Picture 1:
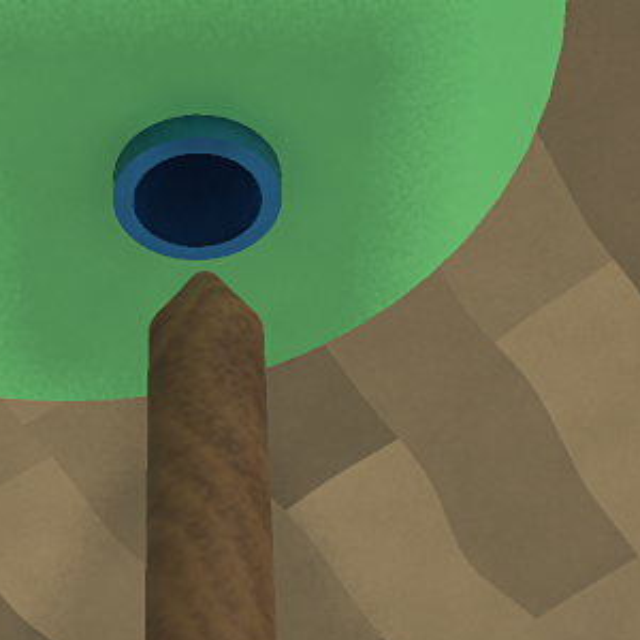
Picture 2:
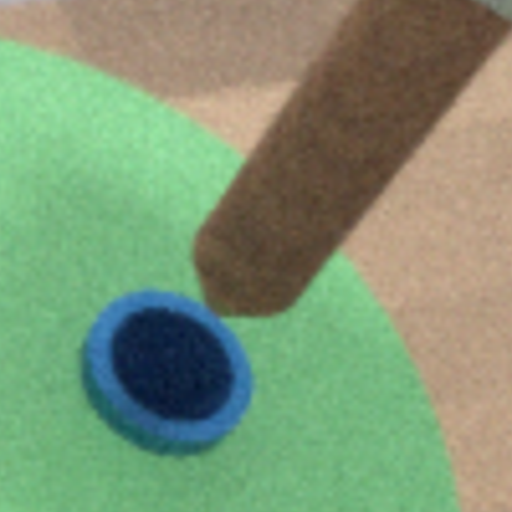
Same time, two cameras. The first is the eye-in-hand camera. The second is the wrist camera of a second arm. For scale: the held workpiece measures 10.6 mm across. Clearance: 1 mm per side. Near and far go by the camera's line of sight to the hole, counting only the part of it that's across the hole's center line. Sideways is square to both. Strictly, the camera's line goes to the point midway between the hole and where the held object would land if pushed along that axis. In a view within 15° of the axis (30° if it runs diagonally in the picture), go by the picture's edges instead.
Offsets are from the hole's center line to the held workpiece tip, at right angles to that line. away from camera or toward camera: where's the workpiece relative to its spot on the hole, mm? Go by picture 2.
away from camera, 0.7 mm

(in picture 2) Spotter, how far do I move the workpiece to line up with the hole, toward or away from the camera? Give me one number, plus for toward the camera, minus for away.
+0.7 mm
